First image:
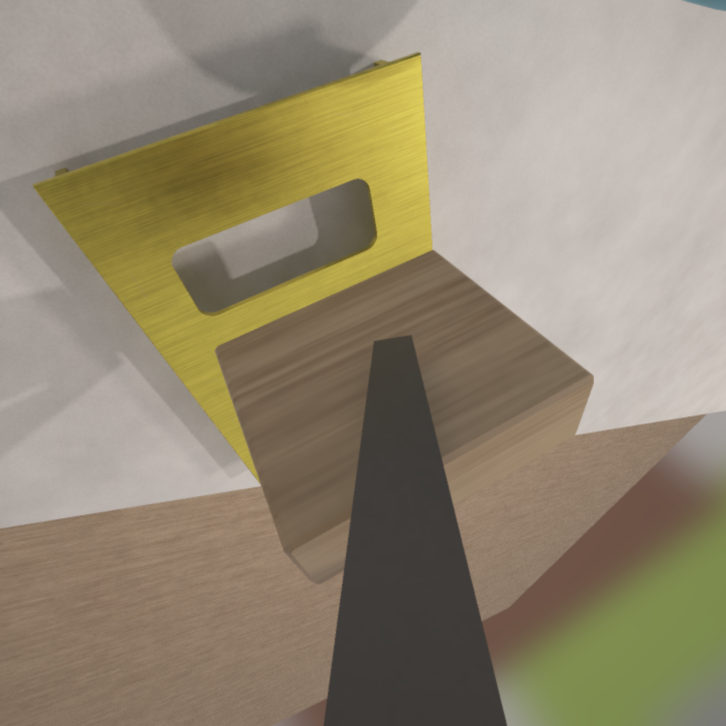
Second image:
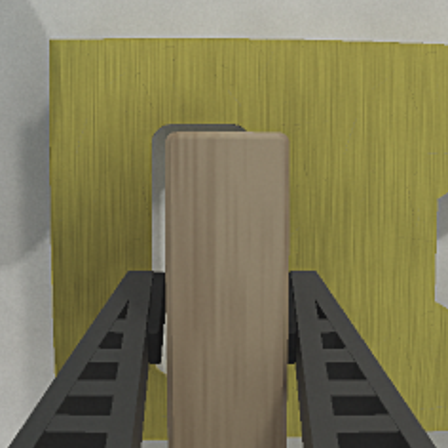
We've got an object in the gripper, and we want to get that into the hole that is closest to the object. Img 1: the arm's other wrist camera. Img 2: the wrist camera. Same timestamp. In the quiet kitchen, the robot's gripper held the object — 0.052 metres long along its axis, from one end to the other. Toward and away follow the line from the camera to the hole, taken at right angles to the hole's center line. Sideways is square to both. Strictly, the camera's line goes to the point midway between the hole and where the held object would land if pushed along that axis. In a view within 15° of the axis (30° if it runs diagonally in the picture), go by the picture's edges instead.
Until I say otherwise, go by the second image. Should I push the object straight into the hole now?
Yes. It's lined up and straight, so push it straight in.
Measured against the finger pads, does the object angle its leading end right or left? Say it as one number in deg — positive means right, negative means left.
-3.7
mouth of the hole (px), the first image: (284, 249)
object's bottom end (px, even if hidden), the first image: (337, 322)
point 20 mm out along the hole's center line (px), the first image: (305, 278)
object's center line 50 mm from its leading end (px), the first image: (448, 475)
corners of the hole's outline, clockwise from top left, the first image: (164, 254), (367, 173), (379, 245), (205, 320)
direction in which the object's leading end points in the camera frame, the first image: [-0.44, -0.61, 0.66]
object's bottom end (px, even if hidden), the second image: (210, 276)
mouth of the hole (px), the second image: (201, 252)
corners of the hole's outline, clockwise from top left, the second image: (151, 124), (251, 124), (250, 375), (153, 376)
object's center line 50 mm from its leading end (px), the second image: (227, 323)
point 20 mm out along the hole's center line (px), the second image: (205, 261)
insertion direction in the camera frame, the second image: [-0.06, -0.11, 0.99]
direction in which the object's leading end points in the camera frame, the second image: [-0.06, -0.11, 0.99]
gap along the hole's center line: 44.0 mm
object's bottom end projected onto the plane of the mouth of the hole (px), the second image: (201, 252)
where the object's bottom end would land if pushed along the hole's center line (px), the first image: (283, 249)
